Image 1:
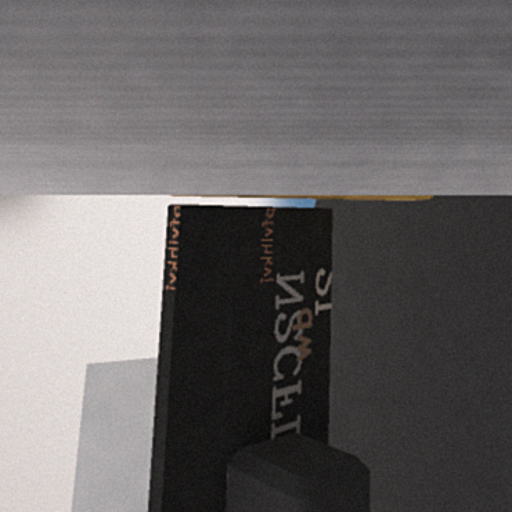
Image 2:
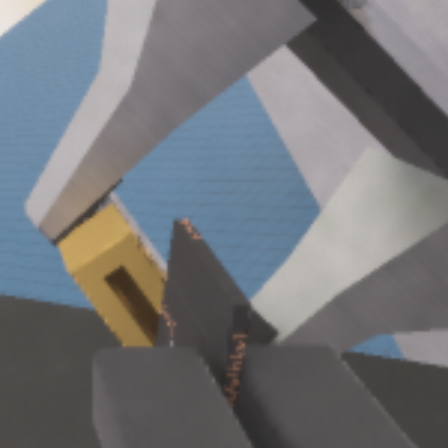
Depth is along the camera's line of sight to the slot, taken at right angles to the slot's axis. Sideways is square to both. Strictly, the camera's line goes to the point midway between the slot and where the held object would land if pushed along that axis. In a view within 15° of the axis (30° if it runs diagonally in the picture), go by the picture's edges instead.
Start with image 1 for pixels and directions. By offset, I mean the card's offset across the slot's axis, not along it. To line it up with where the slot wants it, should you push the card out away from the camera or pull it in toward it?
Push out

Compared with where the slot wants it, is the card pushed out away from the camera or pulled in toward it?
Pulled in

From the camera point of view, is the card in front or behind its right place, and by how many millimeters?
In front, 3.9 mm

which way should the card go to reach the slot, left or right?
right

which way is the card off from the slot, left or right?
left

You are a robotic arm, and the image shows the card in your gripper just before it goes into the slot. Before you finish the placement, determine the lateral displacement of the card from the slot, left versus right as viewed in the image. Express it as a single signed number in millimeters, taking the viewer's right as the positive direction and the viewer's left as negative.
-4.5 mm
